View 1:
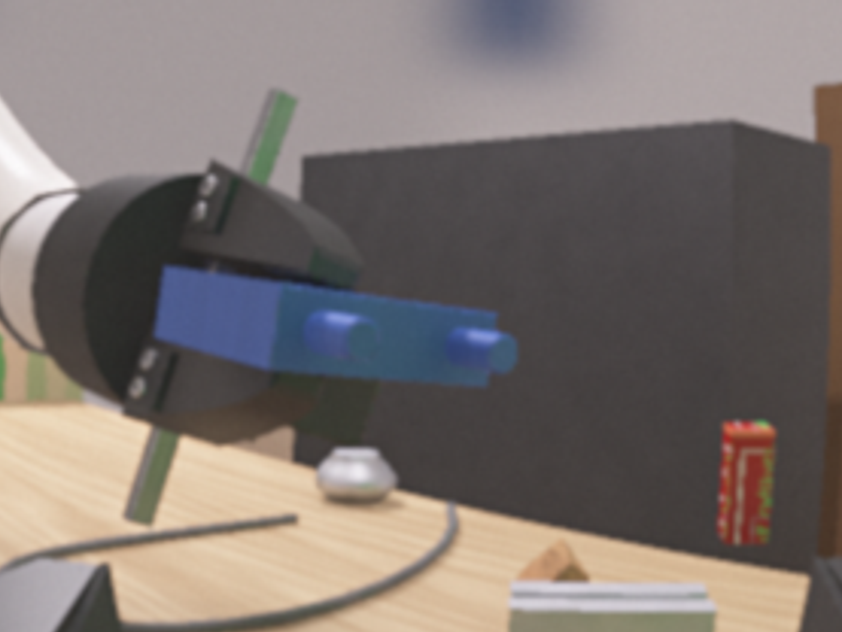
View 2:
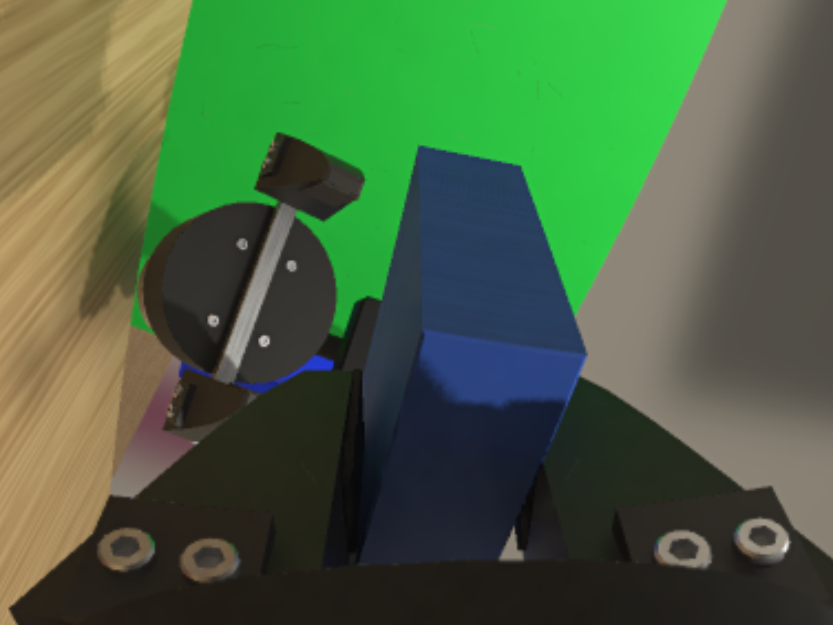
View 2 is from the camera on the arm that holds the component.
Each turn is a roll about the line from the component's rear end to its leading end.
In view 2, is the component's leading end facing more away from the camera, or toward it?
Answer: Away

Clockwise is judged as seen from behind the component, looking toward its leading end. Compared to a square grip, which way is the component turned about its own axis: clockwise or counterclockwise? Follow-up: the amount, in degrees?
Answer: 12 deg clockwise

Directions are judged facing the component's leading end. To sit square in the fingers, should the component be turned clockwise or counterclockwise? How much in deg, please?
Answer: 12 deg clockwise

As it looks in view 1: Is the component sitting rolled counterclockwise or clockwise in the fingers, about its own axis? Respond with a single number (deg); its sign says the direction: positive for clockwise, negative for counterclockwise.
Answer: -12

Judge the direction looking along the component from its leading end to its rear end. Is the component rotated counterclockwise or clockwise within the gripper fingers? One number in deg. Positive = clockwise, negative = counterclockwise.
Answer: -12
